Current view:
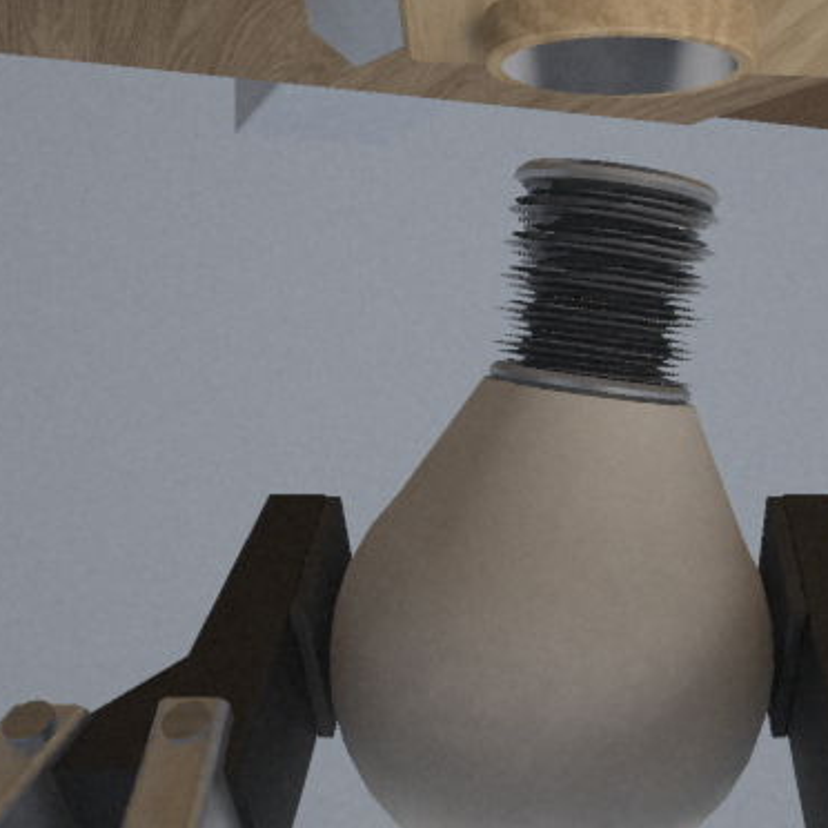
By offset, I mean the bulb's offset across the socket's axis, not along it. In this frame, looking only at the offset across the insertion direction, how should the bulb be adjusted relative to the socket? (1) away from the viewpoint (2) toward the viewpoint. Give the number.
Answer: 2
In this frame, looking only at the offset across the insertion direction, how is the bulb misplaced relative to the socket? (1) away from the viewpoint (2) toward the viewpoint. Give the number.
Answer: 1
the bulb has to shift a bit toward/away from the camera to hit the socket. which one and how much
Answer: toward, 4 mm
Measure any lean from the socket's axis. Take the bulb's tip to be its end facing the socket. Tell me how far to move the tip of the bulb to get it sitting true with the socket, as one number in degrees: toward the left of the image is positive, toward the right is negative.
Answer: 8°
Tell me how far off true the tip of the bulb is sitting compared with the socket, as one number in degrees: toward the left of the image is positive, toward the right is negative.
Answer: -8°
